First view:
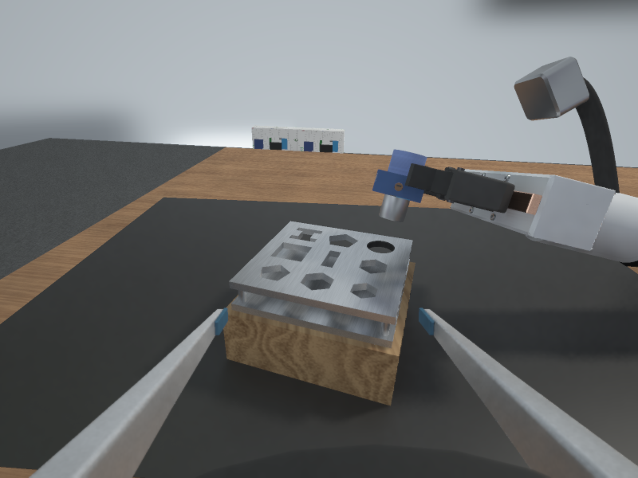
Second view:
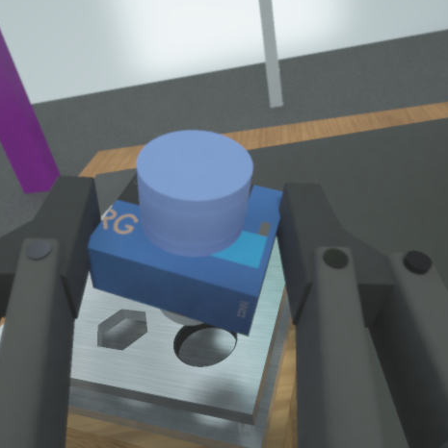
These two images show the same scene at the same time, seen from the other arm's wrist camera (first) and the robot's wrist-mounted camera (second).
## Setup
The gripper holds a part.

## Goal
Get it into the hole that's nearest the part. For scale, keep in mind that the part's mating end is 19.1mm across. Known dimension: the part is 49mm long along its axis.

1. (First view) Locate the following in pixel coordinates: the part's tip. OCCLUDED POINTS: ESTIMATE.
x=390, y=218
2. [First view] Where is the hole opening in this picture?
x=380, y=246
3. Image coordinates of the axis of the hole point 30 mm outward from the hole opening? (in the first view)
x=384, y=210
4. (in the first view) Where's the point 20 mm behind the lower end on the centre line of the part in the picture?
x=398, y=192
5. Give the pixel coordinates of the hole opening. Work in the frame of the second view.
x=205, y=339
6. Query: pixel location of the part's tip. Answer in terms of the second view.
x=189, y=298
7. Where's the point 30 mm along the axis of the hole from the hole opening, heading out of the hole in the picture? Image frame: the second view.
x=185, y=269
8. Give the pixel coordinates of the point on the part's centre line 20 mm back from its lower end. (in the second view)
x=191, y=253
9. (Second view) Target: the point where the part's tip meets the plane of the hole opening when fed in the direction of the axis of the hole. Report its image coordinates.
x=205, y=352
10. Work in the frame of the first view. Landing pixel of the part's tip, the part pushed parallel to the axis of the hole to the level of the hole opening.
x=387, y=246
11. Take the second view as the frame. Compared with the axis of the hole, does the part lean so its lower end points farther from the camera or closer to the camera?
Farther
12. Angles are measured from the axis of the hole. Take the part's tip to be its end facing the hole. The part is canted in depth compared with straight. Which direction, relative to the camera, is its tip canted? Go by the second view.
Away from the camera
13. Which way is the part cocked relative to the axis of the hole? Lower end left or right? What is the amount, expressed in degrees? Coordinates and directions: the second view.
11° left
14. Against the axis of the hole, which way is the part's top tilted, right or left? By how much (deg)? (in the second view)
11° right
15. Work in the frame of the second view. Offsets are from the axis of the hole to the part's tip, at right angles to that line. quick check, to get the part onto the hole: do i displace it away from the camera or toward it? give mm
away from the camera, 5.1 mm
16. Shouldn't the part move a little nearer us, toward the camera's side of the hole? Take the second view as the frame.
No
